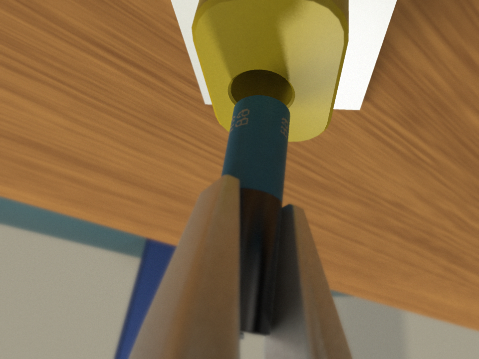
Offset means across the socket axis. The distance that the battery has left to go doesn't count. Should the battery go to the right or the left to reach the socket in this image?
The left
